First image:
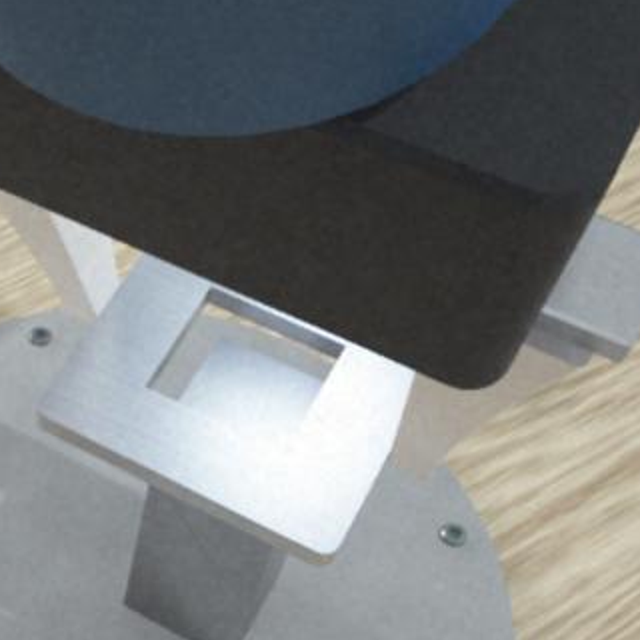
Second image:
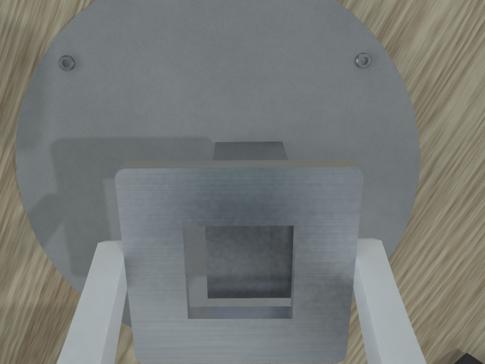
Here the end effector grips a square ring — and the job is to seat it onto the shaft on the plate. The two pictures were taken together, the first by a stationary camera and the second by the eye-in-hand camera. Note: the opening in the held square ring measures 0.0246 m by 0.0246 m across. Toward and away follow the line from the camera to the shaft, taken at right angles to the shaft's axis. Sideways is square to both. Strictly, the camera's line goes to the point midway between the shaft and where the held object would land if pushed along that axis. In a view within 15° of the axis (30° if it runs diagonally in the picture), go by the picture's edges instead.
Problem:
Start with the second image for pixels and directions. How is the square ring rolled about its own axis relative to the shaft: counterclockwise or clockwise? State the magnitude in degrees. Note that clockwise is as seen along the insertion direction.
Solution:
0 degrees

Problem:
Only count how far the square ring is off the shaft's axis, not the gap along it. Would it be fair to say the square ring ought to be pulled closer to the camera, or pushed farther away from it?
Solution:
pushed

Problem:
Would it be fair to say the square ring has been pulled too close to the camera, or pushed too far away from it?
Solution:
pulled

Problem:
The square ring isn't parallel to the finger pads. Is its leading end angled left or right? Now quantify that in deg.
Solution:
0 degrees

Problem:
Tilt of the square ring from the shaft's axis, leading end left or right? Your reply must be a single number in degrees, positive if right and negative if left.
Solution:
0

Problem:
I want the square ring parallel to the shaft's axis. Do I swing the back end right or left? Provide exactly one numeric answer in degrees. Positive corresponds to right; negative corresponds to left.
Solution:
0

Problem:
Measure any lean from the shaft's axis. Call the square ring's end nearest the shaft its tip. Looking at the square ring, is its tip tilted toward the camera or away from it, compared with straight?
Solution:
toward
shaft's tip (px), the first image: [255, 410]
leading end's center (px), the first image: [242, 382]
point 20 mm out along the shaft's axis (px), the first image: [278, 336]
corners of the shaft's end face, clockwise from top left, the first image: [222, 335], [349, 393], [292, 492], [160, 427]
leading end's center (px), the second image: [239, 263]
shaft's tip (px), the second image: [254, 256]
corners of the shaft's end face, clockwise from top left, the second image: [204, 212], [304, 211], [301, 297], [207, 298]
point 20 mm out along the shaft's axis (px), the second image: [257, 303]
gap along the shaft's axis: 4.6 mm
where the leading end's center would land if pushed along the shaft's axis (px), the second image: [239, 253]
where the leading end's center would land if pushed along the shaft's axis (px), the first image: [237, 398]
